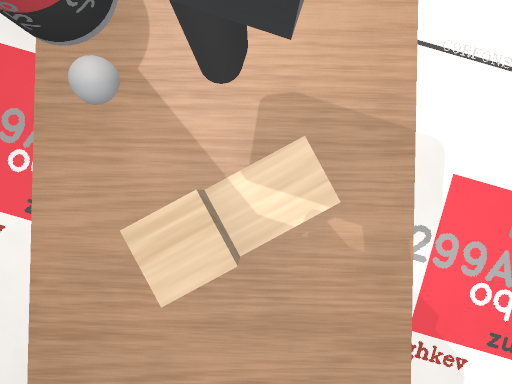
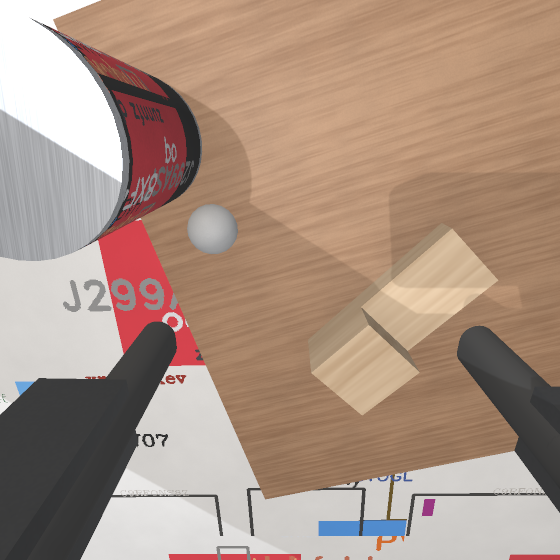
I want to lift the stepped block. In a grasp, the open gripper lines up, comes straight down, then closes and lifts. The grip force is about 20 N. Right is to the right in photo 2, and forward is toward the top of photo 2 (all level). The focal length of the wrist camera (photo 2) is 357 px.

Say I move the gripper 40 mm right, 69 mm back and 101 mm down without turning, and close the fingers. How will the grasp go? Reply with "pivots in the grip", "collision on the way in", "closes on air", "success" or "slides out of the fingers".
success

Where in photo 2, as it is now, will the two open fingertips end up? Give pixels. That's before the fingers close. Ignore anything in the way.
(291, 351) and (430, 353)

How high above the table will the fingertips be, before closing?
21 mm

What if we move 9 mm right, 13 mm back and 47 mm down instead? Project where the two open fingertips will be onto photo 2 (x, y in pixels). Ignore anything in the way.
(228, 311) and (426, 314)

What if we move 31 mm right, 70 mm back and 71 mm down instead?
(277, 380) and (435, 383)
